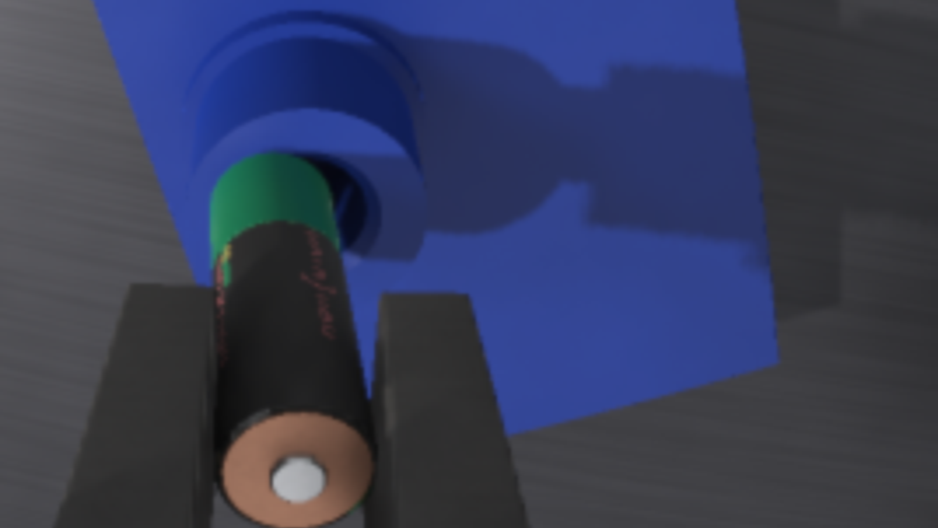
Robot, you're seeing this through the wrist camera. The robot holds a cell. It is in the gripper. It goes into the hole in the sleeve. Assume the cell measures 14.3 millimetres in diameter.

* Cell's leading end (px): (270, 205)
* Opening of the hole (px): (306, 218)
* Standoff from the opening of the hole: 1 mm
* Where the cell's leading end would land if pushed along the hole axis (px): (270, 201)
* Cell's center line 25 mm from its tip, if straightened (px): (268, 327)
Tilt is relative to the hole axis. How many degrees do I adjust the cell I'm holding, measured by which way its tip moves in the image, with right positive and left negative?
3.3°
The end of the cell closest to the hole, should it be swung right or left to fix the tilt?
It should be swung right.
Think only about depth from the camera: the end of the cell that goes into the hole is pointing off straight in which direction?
Away from the camera
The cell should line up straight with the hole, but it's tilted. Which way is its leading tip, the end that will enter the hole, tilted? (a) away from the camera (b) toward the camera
a
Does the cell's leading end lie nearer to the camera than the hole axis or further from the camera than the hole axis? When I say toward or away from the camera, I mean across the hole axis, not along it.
Nearer
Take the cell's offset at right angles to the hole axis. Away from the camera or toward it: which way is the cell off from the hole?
toward
